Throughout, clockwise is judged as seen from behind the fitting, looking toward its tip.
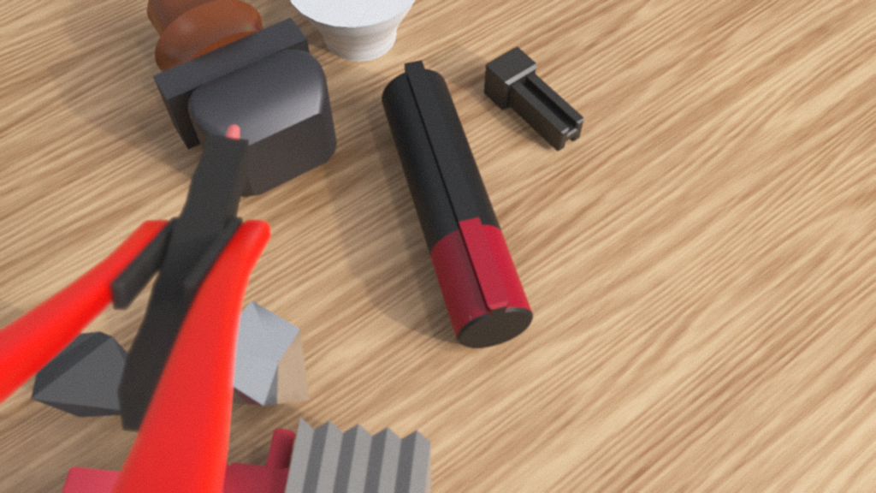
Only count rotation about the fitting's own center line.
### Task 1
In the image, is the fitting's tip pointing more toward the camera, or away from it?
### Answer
Away

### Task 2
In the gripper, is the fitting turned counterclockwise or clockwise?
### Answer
Clockwise

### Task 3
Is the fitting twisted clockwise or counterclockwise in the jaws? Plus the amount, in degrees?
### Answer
10 deg clockwise
